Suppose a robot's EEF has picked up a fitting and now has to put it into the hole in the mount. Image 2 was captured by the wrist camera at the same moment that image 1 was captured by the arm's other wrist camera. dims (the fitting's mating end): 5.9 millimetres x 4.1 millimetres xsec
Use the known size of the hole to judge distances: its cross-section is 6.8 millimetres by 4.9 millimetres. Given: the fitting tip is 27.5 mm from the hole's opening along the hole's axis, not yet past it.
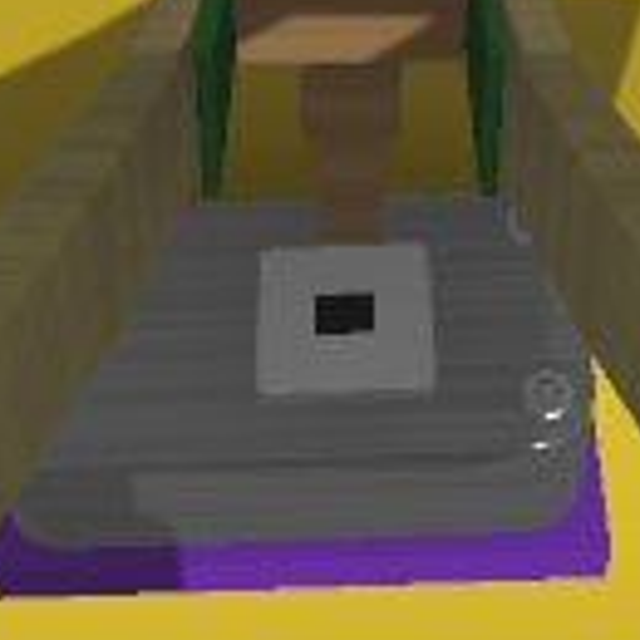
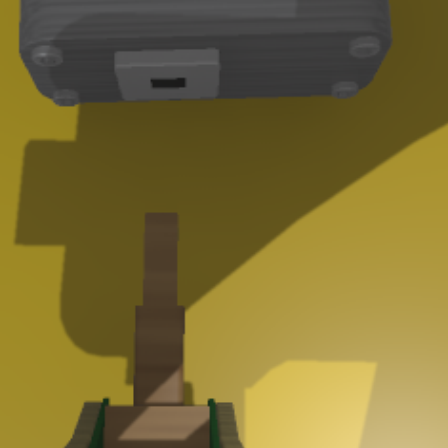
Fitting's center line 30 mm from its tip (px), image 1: (350, 29)
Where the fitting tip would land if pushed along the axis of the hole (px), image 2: (158, 73)
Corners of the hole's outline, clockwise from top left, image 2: (150, 79), (185, 78), (186, 87), (151, 88)
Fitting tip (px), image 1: (351, 223)
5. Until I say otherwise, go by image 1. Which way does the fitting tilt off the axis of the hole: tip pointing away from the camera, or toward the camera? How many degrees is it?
0.0°
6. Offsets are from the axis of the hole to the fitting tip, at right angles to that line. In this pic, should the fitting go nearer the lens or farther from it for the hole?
Farther
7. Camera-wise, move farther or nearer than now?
Farther
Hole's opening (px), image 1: (344, 313)
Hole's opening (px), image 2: (168, 83)
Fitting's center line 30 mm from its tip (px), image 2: (158, 382)
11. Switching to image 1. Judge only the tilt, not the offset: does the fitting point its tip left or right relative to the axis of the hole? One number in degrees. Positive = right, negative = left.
-2.2
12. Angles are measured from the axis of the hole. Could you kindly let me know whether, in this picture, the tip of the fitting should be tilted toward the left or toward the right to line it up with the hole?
The tip should be tilted toward the right.
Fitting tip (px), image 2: (161, 215)
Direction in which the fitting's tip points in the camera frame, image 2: [0.01, -0.98, 0.20]
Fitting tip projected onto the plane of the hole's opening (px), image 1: (360, 356)
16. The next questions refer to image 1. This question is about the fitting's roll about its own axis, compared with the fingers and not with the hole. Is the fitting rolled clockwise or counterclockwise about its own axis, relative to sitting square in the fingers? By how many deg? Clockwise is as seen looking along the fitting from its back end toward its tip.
0.0°
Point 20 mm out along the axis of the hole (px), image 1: (336, 218)
